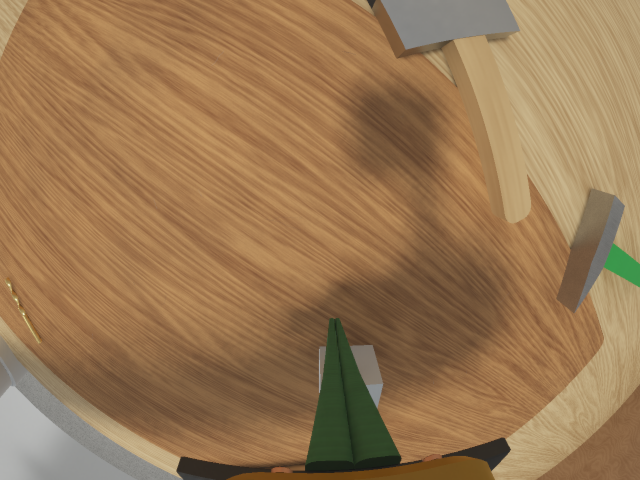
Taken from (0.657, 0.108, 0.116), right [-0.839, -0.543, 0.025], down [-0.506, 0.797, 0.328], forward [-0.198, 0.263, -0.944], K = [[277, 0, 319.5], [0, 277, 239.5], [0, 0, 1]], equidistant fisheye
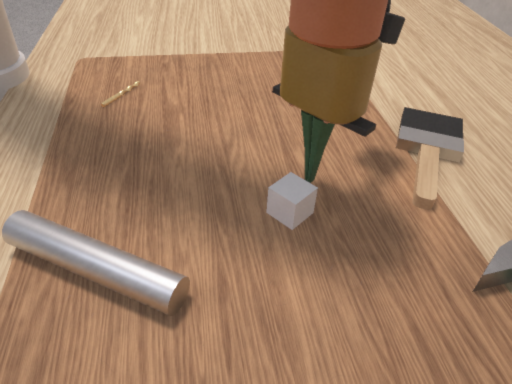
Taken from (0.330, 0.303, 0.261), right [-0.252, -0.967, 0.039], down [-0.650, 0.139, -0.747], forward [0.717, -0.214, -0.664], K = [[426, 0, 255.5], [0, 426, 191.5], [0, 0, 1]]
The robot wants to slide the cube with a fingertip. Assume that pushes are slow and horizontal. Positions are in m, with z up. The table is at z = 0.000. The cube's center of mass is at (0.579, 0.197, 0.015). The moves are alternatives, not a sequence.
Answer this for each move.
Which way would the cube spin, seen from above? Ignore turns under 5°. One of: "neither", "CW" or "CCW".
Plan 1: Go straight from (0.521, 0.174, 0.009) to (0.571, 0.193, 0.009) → neither
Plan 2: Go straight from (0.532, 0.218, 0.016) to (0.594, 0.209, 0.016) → CW
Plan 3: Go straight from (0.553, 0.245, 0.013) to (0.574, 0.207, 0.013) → neither
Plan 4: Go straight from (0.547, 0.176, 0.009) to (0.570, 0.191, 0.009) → neither
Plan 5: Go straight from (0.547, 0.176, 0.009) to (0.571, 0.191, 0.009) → neither
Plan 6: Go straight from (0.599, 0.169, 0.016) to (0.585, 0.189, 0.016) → neither
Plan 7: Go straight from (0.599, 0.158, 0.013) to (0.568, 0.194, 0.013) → CW
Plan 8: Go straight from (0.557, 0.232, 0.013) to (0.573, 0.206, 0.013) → neither
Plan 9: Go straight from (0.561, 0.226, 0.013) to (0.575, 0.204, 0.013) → neither
